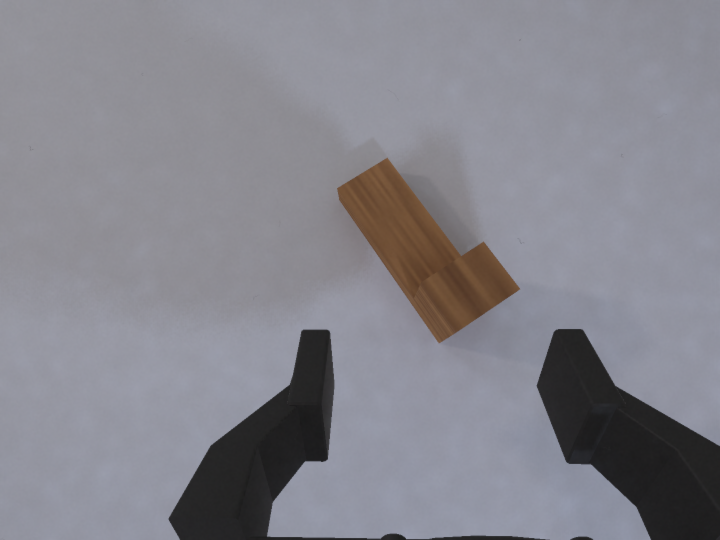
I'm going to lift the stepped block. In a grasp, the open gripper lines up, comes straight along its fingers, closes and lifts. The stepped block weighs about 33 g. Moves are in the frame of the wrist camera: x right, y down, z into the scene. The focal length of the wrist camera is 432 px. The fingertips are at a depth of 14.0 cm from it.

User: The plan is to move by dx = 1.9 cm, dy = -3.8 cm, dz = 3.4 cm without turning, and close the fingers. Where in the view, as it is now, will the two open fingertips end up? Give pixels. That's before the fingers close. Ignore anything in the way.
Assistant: (384, 246) and (555, 245)

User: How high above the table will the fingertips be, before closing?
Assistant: 3.5 cm

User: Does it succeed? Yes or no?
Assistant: Yes

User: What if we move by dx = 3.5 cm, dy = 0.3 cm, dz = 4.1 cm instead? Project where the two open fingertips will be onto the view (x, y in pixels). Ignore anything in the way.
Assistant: (421, 345) and (585, 345)

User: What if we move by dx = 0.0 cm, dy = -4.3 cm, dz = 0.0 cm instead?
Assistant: (332, 225) and (544, 223)

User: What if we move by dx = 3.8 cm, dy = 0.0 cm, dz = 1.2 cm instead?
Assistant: (442, 352) and (639, 352)

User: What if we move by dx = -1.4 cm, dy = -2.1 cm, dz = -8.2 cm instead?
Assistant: (187, 325) and (703, 325)

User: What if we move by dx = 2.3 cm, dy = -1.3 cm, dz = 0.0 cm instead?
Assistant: (403, 318) and (616, 318)

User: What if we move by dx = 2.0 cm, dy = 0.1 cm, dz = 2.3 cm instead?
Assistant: (389, 348) and (570, 349)
